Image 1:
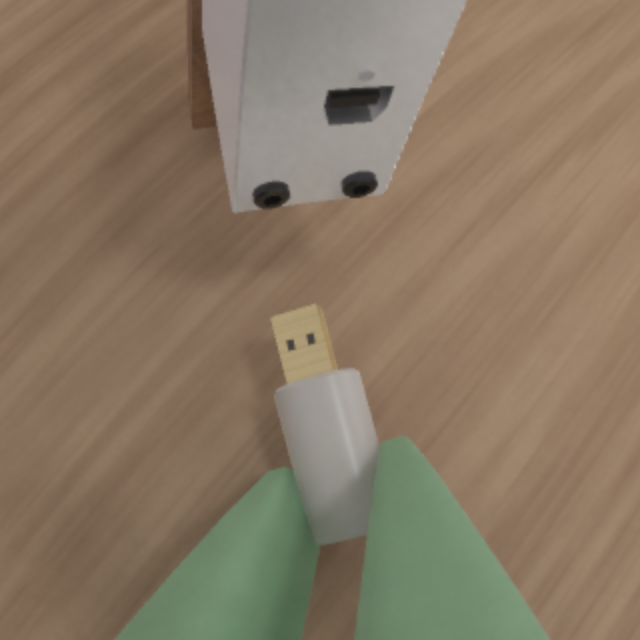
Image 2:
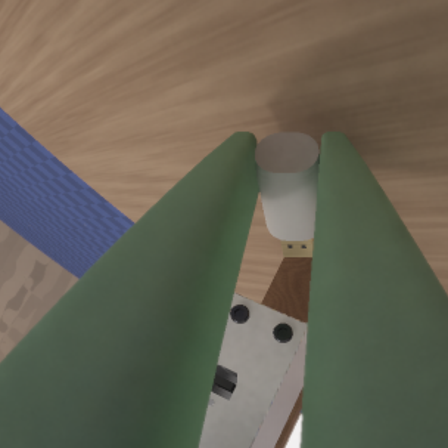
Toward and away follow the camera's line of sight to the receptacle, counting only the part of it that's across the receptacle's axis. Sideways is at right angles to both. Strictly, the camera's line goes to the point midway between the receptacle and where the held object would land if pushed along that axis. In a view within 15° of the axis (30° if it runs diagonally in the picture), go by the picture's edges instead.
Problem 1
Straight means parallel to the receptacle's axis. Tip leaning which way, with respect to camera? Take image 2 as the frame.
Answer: Toward the camera.
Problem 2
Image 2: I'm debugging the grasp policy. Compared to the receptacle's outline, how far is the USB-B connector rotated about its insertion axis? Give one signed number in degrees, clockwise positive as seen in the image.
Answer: -23°
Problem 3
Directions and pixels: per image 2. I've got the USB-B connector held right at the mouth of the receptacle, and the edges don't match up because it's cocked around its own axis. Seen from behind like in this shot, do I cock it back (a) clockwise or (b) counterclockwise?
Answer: a
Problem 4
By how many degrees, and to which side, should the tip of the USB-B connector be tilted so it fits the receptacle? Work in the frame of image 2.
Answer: 4° to the right
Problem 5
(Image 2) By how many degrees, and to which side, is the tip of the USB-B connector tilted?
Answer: 4° to the left
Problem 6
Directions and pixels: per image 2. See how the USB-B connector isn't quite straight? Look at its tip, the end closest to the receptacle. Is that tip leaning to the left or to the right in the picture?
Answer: Left
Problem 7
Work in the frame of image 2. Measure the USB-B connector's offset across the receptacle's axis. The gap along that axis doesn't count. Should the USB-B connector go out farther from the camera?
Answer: No
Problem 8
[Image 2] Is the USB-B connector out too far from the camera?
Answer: Yes
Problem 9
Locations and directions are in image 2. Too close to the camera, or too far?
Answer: Too far.
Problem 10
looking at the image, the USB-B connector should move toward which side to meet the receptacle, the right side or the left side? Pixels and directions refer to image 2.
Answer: the left side
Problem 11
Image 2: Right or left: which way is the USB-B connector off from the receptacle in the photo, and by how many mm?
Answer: Right, 35.7 mm
